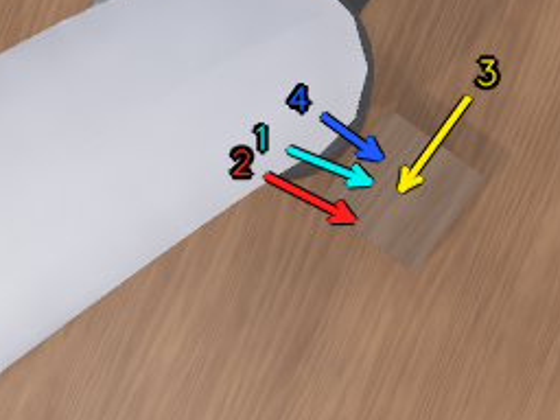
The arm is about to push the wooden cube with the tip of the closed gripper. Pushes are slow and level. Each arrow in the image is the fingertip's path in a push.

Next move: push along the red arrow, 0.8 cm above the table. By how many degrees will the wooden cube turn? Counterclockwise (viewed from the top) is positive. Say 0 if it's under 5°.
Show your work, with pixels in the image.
The push goes from (268, 176) to (351, 219).
In the image, it goes mostly right.
The center of mass is at (400, 192).
The push's line passes below the center of mass.
Pushing right, below the center of mass, turns it counterclockwise.
Answer: 15
